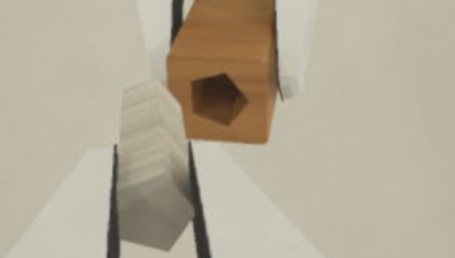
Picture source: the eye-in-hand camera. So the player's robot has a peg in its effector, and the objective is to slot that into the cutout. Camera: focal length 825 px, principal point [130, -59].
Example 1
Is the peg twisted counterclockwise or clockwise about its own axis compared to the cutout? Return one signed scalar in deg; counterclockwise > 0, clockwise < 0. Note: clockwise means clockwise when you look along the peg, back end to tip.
0
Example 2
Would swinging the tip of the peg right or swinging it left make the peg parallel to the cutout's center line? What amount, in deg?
10° right
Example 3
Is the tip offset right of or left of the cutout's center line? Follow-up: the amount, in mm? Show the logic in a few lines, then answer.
Tip at [148, 106], cutout at [216, 100]
Gap along the axis ≈ 15.9 mm
Pushed straight in, it lands at [163, 75]
Its miss has a component of 58.5 px left
Scale that way ≈ 4.01 px/mm
Offset = 58.5 / 4.01 = 14.6 mm
Final answer: 14.6 mm left
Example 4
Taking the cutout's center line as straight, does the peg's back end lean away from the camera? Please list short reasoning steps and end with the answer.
Tip at [148, 106]
50 mm back along its center line: [153, 203]
If it were straight, that would be at [82, 246]
The difference has a component of 58.3 px towards the camera
At about 4.48 px/mm, that's 58.3 / 4.48 = 13.0 mm
Its back end leans asin(13.0 / 50) = 15° that way, so its tip points away from the camera
Final answer: No
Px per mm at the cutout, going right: 4.0
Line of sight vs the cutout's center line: 31°
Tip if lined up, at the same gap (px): [205, 133]
